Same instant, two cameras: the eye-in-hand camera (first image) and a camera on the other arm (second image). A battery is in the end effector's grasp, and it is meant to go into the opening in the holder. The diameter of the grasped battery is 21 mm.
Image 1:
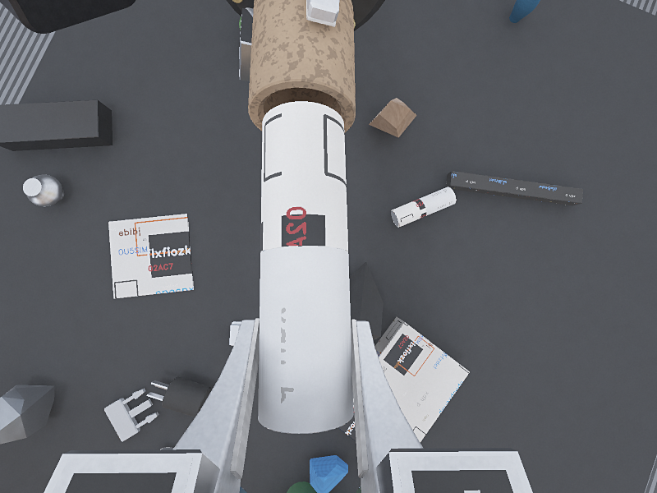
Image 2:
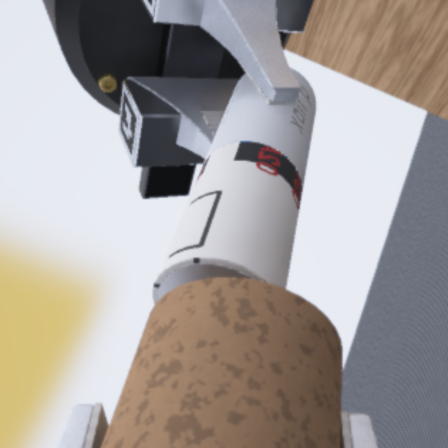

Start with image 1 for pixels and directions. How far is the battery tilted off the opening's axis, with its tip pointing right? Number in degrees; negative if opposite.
-1
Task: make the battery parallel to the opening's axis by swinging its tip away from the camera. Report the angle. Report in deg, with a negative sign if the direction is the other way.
1
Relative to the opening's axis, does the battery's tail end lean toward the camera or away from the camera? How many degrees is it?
Away, 1 degree
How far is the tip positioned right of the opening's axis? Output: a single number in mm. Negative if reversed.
0
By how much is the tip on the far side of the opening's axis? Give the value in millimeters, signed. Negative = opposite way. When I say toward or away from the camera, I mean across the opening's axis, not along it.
-5
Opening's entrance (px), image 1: (302, 117)
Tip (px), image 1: (303, 125)
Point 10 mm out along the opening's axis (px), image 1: (302, 150)
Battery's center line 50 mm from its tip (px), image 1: (305, 322)
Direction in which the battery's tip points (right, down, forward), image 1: [-0.02, -0.99, 0.17]
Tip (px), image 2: (215, 308)
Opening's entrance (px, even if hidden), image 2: (243, 344)
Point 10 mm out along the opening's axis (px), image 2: (253, 296)
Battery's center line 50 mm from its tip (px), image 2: (262, 146)
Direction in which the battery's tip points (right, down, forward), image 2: [-0.17, 0.69, -0.70]
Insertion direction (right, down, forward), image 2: [-0.15, 0.72, -0.68]
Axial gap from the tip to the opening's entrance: 6 mm
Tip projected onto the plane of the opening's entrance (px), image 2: (208, 336)
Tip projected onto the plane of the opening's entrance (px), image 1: (303, 105)
